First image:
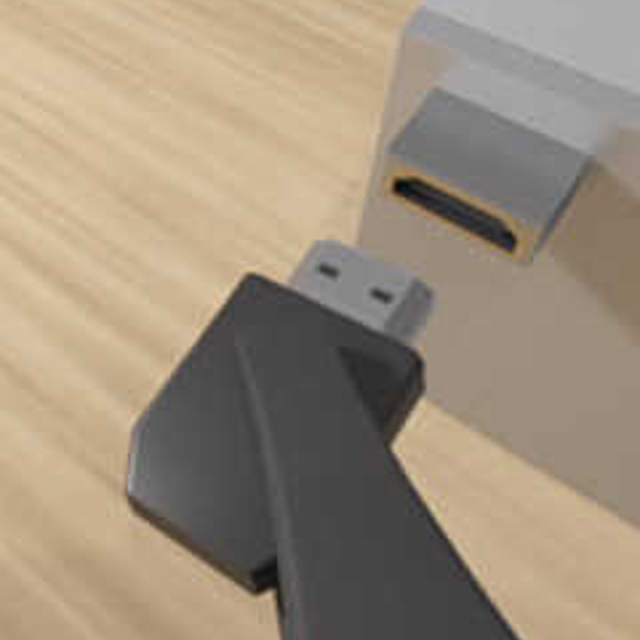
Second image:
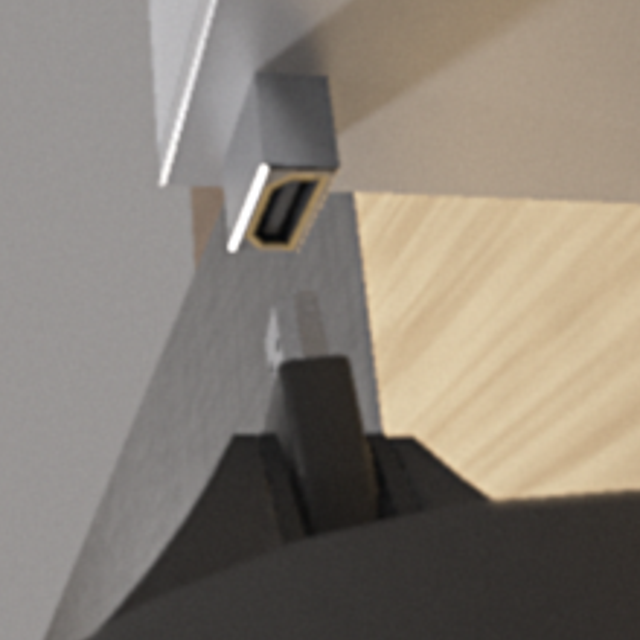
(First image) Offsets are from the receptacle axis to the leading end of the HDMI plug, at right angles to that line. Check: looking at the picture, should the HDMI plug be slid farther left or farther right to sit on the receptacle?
Farther right
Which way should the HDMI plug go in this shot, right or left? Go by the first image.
It should go right.
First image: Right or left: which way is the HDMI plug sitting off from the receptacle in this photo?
left
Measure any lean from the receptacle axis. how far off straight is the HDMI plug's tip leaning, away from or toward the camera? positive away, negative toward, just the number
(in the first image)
-4°
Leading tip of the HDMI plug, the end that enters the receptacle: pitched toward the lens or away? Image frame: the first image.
Toward the lens
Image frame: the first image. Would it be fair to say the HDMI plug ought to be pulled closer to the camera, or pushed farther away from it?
pulled
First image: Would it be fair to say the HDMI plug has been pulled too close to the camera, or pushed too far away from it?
pushed
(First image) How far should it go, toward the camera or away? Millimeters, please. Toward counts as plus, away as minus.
+1 mm
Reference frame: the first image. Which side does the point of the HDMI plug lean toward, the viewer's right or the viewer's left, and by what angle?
The viewer's left, 2°
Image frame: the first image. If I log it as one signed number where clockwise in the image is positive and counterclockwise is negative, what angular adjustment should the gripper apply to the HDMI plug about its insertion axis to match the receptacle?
8°
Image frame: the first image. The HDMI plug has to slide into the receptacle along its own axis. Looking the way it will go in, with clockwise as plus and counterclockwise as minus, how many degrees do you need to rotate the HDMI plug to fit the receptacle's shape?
+8°
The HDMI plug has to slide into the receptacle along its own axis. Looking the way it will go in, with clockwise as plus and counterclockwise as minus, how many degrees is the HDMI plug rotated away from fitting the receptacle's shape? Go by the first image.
-8°
